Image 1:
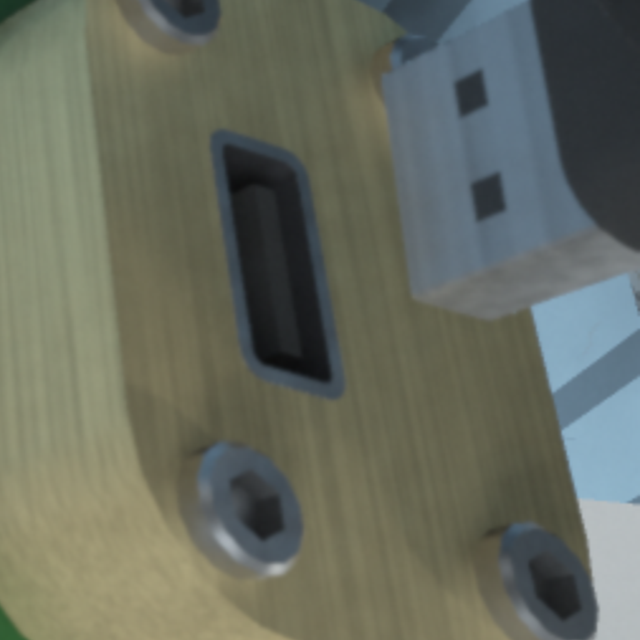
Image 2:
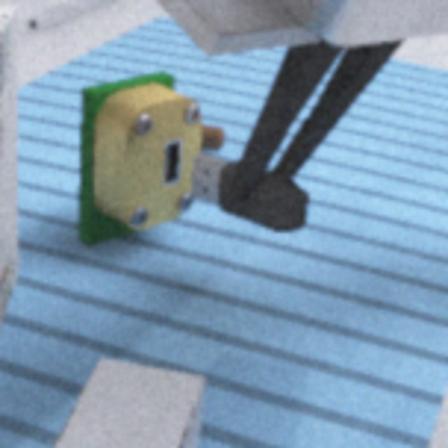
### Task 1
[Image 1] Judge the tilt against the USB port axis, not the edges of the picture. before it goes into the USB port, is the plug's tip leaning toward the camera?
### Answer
no

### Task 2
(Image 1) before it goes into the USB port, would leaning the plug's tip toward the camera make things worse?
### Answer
no

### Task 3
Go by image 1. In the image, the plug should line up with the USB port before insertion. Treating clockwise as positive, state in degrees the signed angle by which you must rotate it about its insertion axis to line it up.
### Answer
-2°

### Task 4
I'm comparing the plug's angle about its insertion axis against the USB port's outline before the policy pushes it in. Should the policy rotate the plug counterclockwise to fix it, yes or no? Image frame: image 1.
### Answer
Yes.
